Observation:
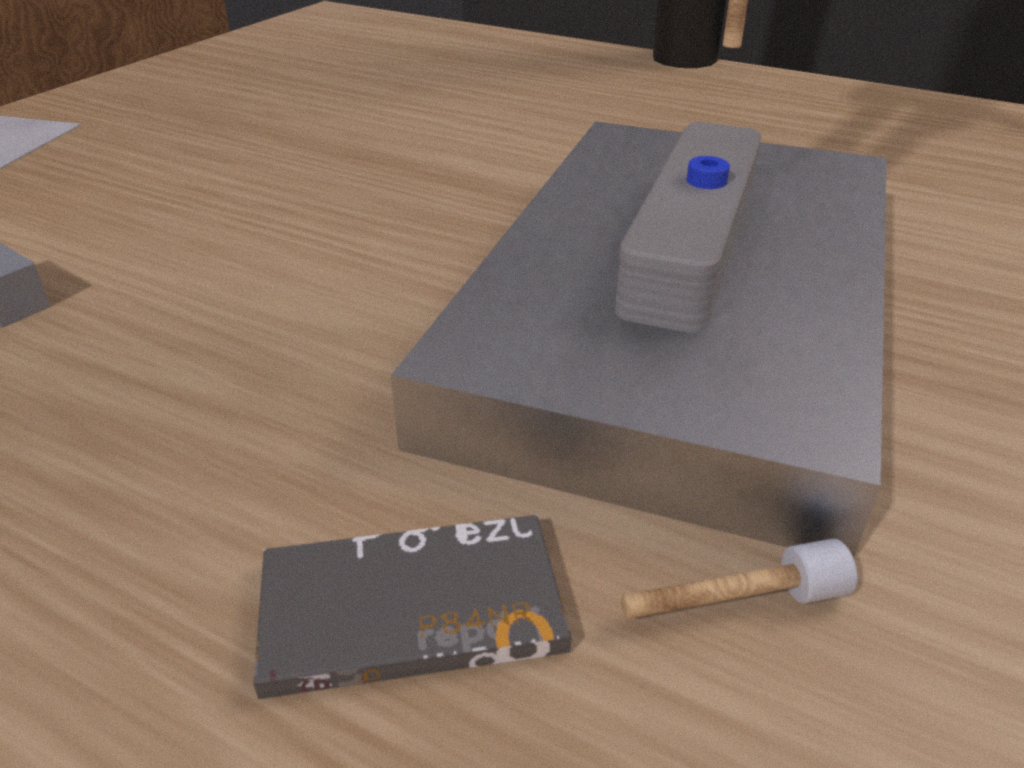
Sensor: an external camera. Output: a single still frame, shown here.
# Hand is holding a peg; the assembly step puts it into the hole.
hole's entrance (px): (709, 163)
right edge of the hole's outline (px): (718, 163)
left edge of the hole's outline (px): (700, 162)
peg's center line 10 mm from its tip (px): (737, 8)
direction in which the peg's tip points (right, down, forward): [-0.03, 0.87, 0.49]
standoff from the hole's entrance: 32.7 mm
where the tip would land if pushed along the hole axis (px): (714, 156)
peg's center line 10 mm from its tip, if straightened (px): (737, 9)
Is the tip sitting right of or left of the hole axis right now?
right
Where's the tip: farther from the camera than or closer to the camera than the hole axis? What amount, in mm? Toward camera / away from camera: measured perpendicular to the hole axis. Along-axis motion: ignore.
5.7 mm farther
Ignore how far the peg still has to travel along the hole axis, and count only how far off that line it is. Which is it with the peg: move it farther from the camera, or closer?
Move it closer to the camera, 5.7 mm.
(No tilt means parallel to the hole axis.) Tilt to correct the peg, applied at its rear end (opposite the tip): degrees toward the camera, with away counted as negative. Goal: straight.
8°
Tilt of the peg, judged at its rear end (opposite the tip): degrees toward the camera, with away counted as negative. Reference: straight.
-8°
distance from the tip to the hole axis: 5.9 mm
